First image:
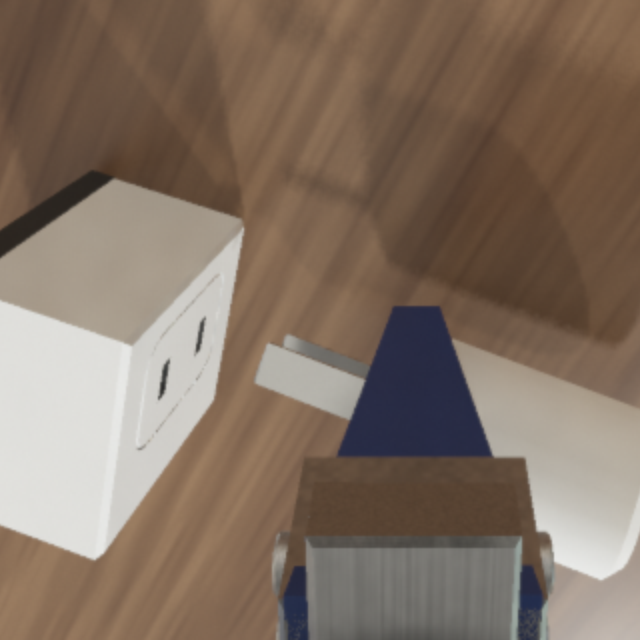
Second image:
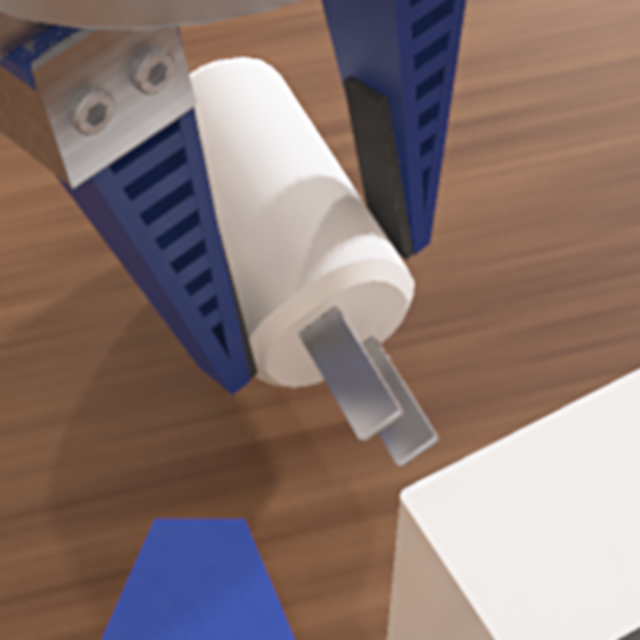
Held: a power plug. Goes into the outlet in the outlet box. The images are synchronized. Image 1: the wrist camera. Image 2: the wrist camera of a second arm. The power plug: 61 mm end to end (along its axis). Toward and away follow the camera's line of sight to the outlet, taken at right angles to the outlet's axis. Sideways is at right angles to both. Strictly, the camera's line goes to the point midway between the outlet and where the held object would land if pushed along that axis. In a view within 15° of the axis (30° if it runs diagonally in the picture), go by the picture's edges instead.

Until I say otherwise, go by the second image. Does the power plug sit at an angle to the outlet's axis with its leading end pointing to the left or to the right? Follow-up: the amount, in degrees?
3° left
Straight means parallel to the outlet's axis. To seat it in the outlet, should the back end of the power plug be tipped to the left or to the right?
left
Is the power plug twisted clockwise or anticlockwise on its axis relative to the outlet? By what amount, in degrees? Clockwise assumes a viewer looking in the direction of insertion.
27° clockwise
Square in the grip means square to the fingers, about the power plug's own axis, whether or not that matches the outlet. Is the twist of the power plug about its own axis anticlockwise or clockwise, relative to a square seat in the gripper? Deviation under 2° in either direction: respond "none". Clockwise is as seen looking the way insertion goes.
Clockwise
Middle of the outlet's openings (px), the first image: [182, 356]
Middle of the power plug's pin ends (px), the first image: [271, 356]
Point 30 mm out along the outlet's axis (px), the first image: [354, 415]
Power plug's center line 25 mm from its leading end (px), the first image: [416, 412]
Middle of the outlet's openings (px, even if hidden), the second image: [500, 510]
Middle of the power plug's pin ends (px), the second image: [401, 441]
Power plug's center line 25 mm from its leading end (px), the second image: [313, 295]
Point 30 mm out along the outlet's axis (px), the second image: [375, 332]
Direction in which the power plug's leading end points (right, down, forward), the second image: [0.43, 0.71, -0.56]
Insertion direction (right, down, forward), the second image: [0.47, 0.69, -0.55]
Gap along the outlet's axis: 14.5 mm
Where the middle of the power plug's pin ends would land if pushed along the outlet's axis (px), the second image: [463, 531]
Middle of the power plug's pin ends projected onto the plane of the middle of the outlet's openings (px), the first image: [188, 328]
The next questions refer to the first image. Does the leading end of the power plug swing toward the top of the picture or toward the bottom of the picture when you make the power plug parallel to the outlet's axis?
Down
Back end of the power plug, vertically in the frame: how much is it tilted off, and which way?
2°, down
